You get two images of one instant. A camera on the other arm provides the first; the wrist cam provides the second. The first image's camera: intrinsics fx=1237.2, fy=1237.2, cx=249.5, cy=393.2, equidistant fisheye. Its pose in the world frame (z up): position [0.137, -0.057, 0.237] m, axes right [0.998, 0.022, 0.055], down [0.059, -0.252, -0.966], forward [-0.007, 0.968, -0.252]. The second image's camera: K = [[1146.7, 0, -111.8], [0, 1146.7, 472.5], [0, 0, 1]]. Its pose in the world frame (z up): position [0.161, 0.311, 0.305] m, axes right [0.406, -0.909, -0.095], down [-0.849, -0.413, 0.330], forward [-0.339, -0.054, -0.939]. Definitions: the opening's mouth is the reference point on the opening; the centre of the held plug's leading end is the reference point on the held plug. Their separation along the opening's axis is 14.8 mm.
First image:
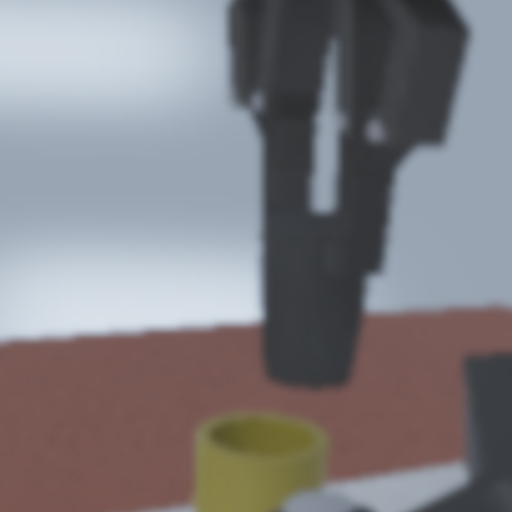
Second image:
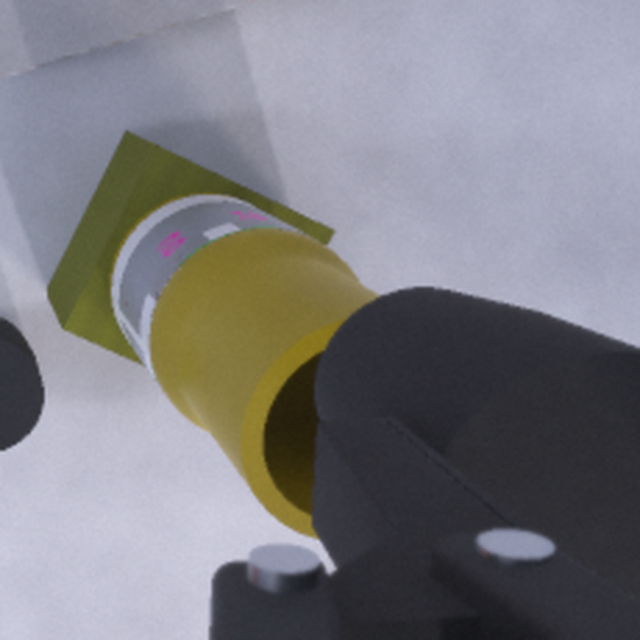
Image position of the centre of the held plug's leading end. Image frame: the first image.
(307, 375)
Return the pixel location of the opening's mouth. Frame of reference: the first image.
(262, 436)
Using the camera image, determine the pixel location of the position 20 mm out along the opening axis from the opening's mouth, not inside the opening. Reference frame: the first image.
(267, 361)
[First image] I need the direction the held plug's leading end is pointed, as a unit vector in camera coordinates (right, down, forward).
[-0.05, 0.94, 0.32]
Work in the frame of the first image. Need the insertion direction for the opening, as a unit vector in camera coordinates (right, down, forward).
[-0.05, 0.94, 0.32]
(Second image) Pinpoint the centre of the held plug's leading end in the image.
(409, 379)
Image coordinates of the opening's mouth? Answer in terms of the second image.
(363, 433)
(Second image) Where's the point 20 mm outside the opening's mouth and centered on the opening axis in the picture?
(421, 486)
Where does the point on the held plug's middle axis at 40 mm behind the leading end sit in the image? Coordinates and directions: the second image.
(584, 504)
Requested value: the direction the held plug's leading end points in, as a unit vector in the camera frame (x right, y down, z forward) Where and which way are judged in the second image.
[0.03, -0.36, 0.93]
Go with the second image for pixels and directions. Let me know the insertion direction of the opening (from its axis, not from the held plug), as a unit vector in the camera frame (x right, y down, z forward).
[0.03, -0.36, 0.93]
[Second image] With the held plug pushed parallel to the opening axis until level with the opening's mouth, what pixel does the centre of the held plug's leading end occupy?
(365, 347)
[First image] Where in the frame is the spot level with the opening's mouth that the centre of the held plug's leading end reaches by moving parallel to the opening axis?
(303, 430)
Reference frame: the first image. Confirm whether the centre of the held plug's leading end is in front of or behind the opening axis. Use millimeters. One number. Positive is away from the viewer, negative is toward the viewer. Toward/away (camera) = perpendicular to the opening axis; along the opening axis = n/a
6.5
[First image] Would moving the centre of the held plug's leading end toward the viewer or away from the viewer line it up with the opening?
Toward
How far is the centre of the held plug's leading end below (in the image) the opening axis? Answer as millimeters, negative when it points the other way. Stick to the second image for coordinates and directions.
-12.1
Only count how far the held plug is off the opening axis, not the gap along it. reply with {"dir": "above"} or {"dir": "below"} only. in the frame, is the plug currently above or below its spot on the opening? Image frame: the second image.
{"dir": "above"}
